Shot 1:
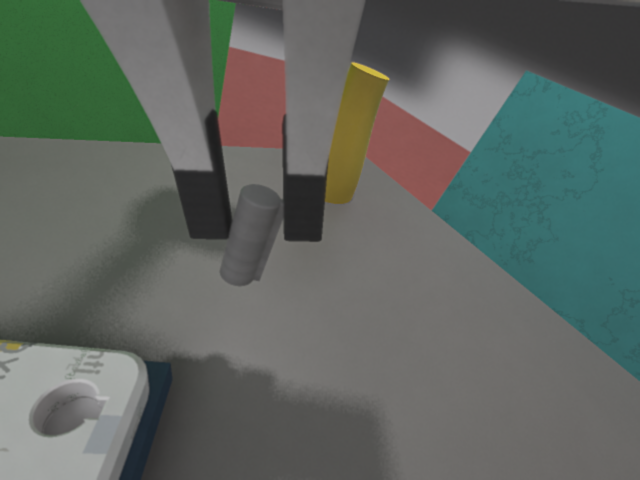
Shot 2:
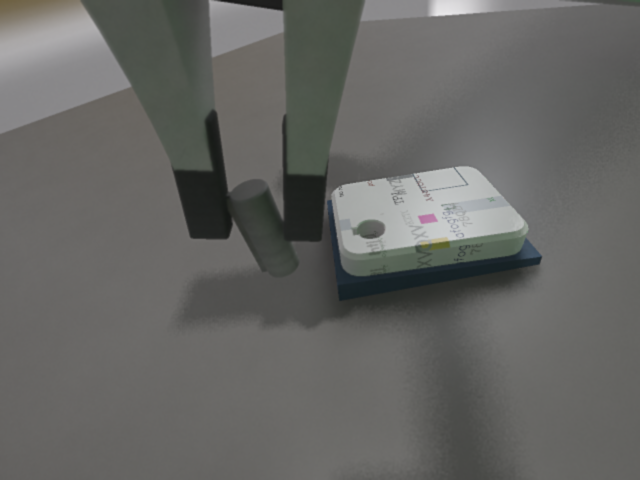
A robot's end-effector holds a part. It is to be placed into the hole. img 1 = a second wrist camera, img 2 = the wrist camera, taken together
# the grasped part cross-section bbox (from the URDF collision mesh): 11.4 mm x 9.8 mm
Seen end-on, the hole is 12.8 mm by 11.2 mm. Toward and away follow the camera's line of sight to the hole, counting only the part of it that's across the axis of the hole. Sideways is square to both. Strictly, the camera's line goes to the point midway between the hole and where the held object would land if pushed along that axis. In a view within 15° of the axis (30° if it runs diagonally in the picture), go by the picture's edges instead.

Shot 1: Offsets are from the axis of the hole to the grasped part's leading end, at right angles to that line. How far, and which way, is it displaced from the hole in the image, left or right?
39 mm right
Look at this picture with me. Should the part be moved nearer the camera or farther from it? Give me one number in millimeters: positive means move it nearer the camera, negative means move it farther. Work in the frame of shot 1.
+19 mm
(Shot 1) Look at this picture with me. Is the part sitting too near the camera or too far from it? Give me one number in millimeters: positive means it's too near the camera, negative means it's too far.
-19 mm
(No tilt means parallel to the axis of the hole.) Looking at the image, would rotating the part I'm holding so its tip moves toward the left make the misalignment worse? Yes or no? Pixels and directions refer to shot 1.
Yes
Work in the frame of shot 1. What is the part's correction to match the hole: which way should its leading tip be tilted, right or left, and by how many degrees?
Right, 6 degrees
